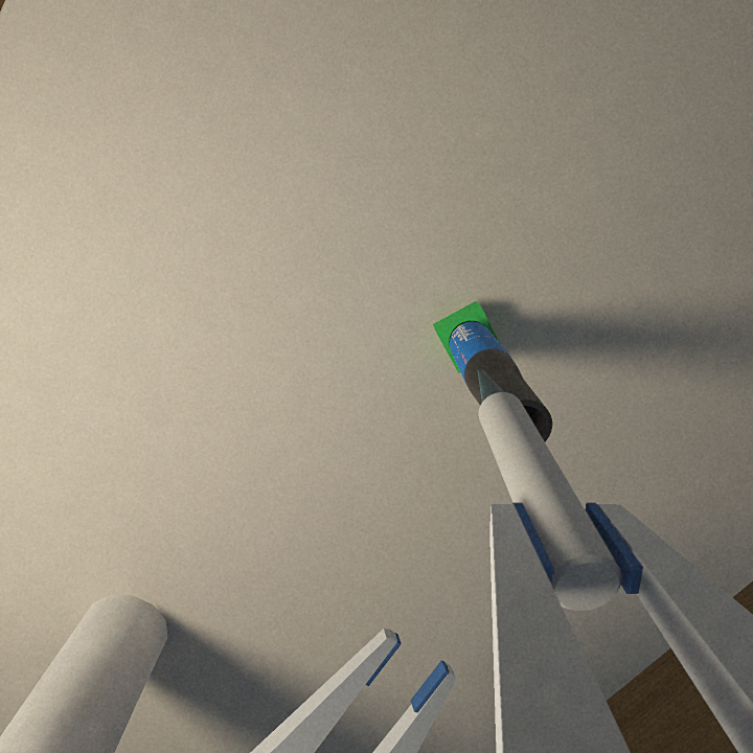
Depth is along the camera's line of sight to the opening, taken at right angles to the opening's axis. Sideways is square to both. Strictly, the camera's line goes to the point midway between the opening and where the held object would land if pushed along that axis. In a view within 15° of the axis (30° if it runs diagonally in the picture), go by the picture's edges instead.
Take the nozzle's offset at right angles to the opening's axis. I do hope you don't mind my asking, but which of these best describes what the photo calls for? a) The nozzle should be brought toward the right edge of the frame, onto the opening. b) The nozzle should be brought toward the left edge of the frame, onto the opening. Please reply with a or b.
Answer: a

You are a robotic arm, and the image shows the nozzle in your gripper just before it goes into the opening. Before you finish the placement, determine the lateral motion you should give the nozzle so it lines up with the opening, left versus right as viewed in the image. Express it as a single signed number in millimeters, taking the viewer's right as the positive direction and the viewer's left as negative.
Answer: +3.1 mm

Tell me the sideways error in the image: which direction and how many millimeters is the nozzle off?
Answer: Left, 3.1 mm

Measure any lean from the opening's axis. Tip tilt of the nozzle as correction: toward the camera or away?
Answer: As correction, the tip should be tilted 4° away from the camera.

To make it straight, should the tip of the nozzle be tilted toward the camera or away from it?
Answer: The tip should be tilted 4° away from the camera.

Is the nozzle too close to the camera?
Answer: Yes.

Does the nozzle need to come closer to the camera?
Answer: No.
